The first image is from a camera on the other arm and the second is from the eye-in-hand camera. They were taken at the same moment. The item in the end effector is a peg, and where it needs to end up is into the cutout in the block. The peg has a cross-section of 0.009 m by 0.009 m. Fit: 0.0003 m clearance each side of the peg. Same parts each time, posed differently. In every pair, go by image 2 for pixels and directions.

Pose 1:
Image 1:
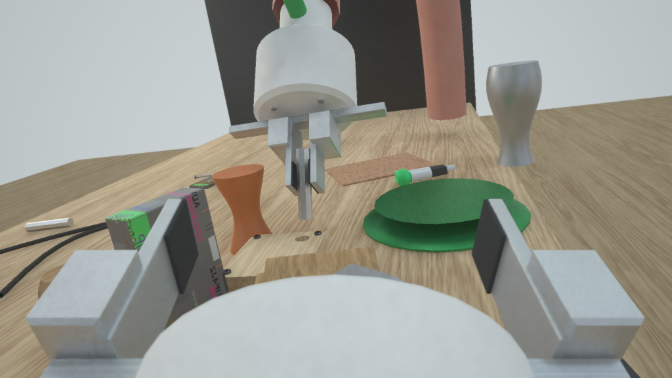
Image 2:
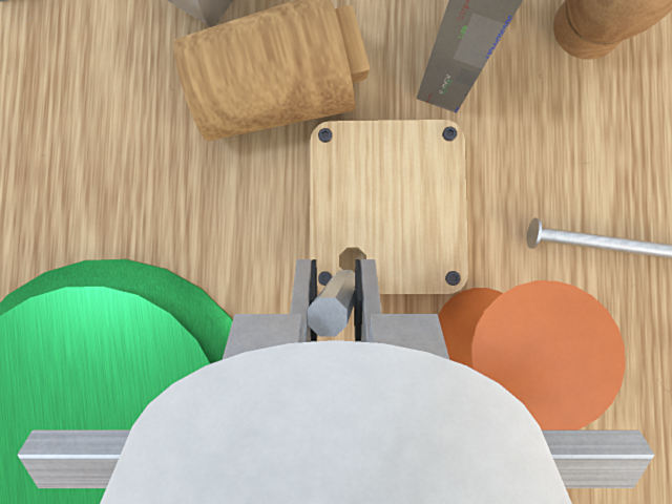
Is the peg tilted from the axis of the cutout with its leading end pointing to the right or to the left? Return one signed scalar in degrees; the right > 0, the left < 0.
4

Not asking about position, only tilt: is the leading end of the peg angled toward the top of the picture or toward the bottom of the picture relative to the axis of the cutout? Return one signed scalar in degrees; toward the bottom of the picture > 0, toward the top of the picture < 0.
-10

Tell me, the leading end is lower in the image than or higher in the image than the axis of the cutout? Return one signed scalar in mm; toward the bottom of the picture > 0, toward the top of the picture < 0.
8.1

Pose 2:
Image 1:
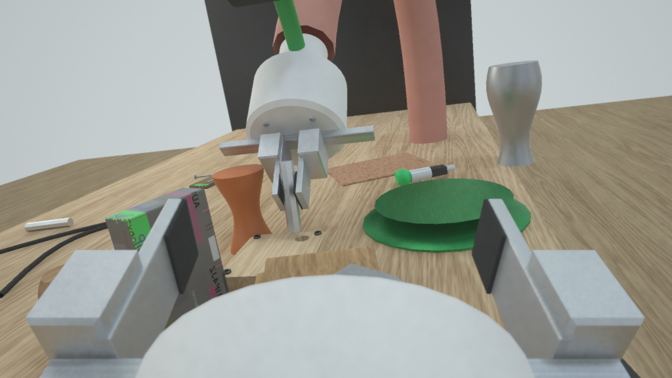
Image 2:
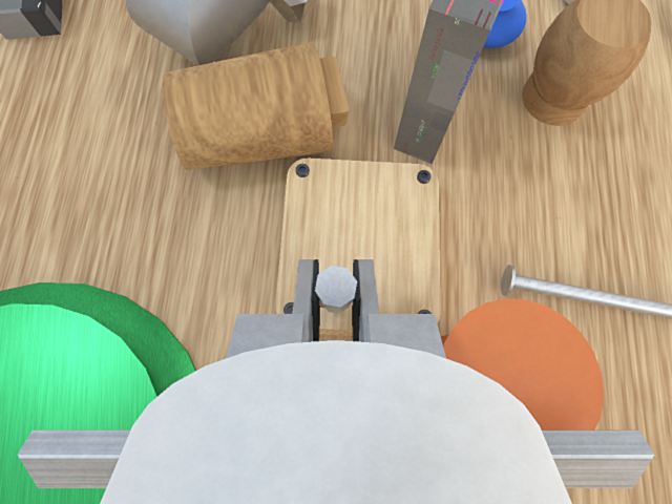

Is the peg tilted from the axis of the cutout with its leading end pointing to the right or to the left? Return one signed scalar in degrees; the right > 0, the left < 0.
1

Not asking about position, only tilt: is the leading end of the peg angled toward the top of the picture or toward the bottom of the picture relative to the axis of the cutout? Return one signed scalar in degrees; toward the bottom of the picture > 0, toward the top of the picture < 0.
-8

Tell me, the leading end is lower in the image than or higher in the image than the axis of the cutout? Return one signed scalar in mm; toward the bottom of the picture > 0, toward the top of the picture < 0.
2.9

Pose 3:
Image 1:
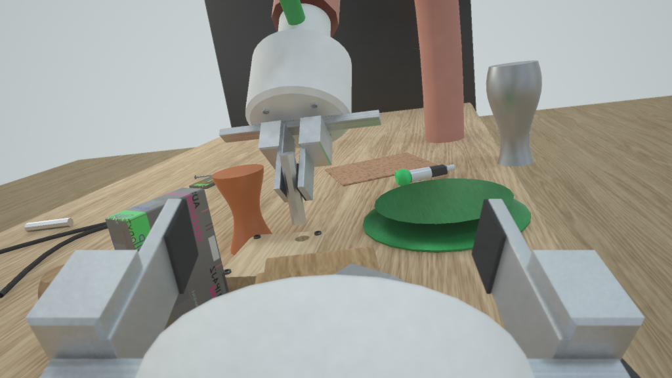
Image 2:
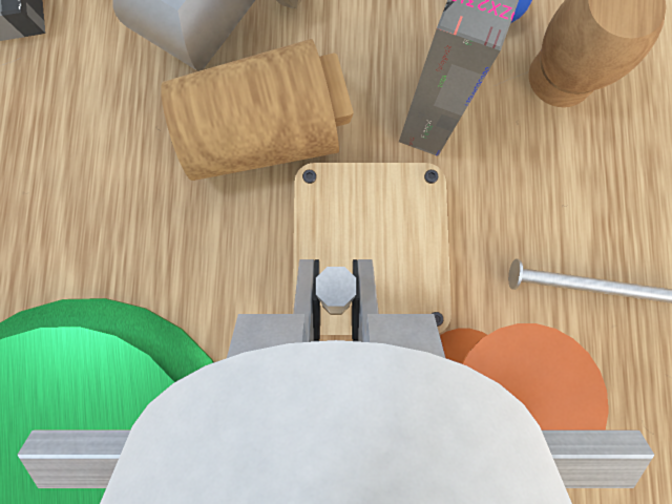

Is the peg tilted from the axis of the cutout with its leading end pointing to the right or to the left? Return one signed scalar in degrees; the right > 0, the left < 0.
0

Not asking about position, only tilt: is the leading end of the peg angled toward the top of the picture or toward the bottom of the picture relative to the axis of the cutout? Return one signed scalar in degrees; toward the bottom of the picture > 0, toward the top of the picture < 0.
0

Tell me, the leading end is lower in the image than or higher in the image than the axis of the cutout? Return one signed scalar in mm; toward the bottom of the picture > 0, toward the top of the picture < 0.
0.0
